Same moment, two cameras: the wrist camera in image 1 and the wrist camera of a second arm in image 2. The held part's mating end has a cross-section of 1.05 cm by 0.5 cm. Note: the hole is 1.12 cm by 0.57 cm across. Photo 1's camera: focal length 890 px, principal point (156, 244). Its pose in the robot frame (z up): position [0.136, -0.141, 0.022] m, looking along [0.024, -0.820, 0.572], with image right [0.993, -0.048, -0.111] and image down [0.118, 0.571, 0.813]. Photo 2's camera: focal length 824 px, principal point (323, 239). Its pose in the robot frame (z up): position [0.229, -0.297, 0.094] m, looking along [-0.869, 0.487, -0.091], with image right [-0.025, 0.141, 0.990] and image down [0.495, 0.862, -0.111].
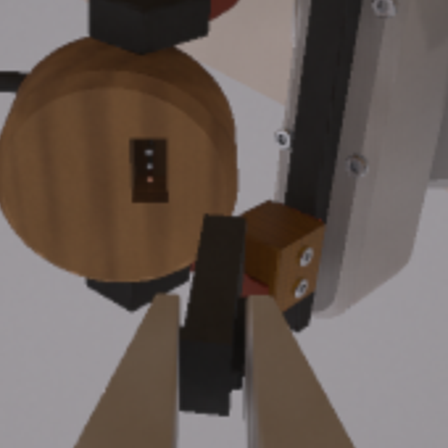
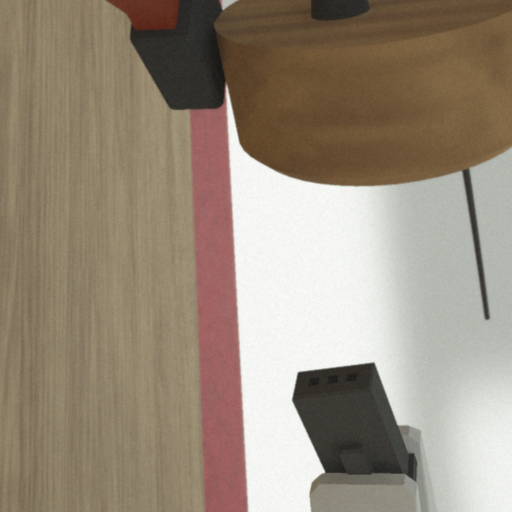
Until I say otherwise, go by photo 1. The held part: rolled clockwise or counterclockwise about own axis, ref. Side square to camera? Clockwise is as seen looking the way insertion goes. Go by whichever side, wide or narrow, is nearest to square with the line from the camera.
Counterclockwise

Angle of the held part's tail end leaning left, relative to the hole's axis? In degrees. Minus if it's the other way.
6.2

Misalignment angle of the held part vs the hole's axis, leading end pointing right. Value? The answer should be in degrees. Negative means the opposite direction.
6.2

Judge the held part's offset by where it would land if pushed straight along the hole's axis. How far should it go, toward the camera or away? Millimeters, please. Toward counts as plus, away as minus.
-5.9 mm

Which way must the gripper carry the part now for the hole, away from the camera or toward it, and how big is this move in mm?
Away from the camera, 5.9 mm.

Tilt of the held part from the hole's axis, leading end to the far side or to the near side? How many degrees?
Near side, 8.1 deg

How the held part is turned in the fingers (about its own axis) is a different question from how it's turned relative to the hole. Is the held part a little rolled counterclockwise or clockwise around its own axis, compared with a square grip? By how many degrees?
Counterclockwise, 0.4 deg
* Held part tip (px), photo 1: (224, 246)
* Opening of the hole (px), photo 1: (148, 171)
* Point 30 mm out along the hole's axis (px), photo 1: (135, 293)
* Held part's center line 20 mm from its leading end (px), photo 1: (205, 373)
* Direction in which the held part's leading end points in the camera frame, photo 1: [0.16, -0.67, 0.72]
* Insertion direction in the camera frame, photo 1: [0.05, -0.57, 0.82]
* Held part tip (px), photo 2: (332, 379)
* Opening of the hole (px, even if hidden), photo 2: (358, 143)
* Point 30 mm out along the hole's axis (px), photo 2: (385, 342)
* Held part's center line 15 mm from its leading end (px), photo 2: (363, 455)
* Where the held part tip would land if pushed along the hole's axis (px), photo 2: (298, 187)
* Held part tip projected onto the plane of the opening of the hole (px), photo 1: (222, 139)

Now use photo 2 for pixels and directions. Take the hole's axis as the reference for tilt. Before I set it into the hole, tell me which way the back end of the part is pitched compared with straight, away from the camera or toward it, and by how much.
Away from the camera by 4.8°

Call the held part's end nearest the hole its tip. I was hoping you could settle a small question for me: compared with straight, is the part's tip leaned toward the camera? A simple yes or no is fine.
Yes
